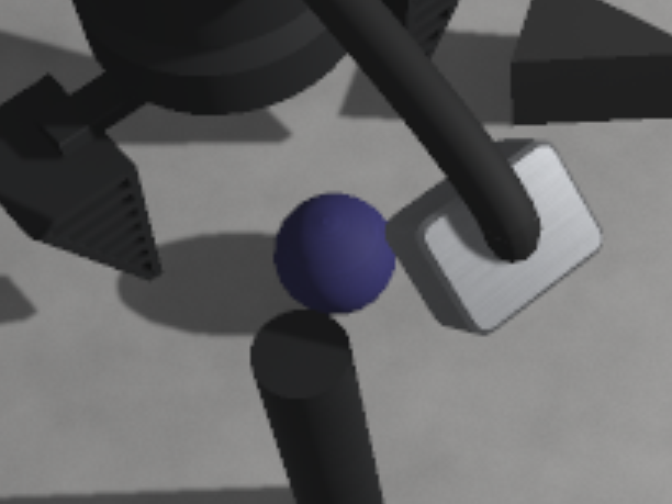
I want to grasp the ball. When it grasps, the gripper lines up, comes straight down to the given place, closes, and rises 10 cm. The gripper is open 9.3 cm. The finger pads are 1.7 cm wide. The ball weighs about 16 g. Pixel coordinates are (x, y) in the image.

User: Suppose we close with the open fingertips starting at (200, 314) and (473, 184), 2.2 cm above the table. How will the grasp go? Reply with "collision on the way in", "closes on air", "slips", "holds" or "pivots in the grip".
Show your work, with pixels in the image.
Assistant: Way in: clear.
The fingers overlap it by 1.5 cm from their tips.
Width at the pads: 3.5 cm
Once gripped, the pads press on it about 10° from head-on.
Weight: about 16 g
Center of mass: (335, 254), 0.1 cm horizontally from the middle of where it's gripped
The pads can hold that.
Answer: holds
